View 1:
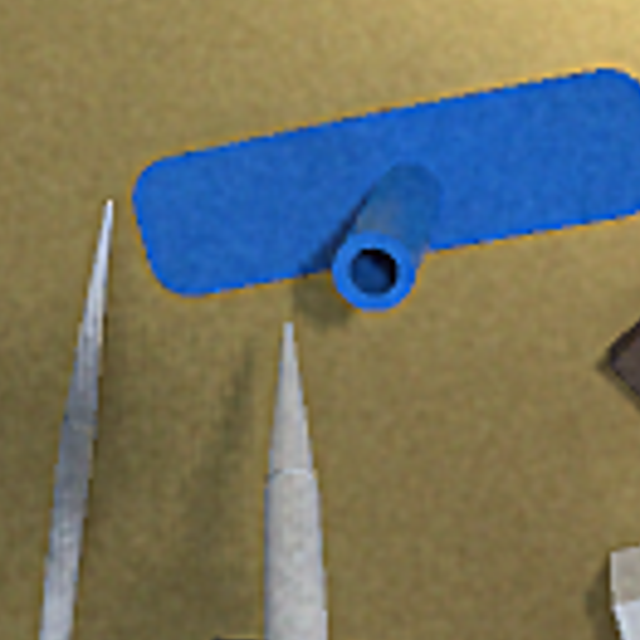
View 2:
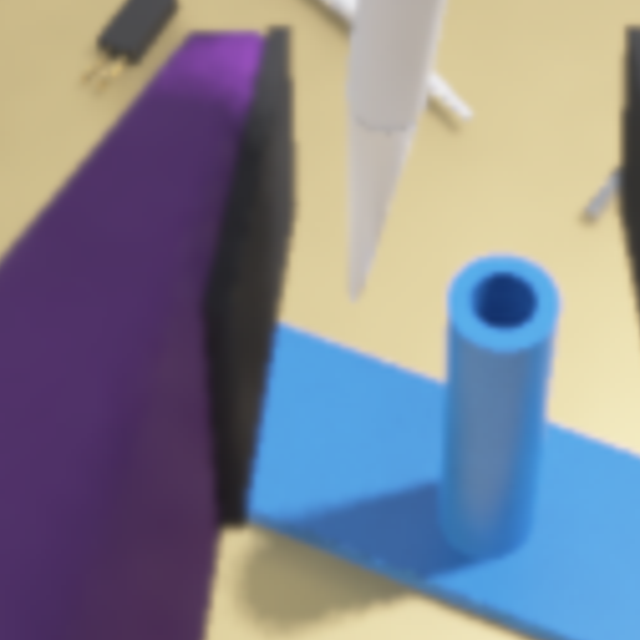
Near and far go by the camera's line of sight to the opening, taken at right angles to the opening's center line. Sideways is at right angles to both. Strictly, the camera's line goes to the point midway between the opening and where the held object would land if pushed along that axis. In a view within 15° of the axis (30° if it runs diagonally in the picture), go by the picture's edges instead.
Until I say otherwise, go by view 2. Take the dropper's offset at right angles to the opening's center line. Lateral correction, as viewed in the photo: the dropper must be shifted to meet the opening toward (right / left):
Right
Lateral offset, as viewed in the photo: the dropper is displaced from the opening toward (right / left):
Left
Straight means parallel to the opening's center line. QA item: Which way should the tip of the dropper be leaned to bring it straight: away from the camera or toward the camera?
The tip should be leaned 13° toward the camera.
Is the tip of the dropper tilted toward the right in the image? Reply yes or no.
no
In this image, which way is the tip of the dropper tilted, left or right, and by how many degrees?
Left, 5 degrees
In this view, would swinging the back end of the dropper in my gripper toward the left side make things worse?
No
